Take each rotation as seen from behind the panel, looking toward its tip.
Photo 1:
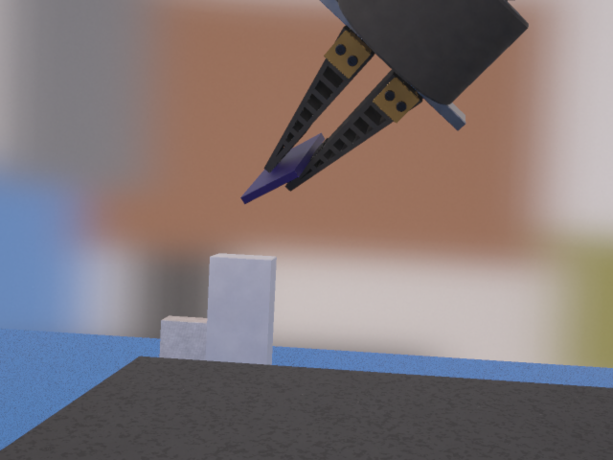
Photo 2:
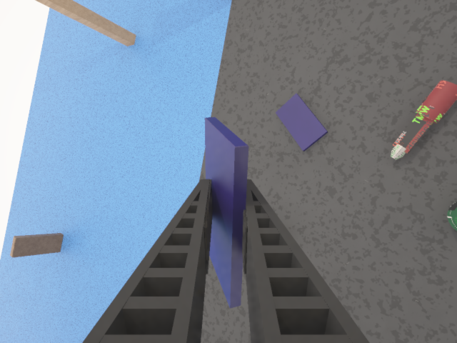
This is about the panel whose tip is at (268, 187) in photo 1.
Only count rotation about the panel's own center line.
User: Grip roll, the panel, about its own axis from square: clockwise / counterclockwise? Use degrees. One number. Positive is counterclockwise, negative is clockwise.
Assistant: 18
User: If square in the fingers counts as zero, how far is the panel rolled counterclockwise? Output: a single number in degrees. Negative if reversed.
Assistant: 18
